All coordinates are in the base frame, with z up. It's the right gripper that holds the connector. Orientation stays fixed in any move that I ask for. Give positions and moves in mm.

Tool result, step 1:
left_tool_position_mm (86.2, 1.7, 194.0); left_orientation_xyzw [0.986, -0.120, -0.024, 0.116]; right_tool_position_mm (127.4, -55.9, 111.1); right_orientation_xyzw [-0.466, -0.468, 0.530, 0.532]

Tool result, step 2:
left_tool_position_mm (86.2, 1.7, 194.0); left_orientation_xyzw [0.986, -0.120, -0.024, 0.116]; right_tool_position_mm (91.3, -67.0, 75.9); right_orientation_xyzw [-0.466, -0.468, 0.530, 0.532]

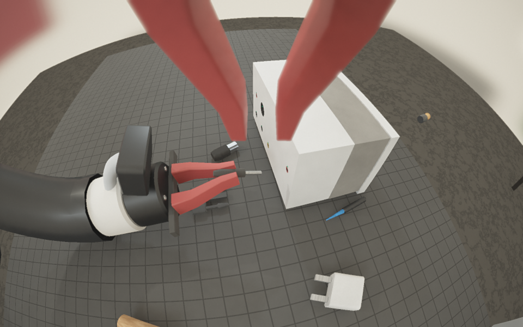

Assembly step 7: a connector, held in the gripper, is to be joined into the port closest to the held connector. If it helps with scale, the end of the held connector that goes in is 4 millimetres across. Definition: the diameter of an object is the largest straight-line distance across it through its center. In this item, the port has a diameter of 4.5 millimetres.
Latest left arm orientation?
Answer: [0.986, -0.120, -0.024, 0.116]
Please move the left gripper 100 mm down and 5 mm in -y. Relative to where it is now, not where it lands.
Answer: (0.0, -5.0, -100.0)
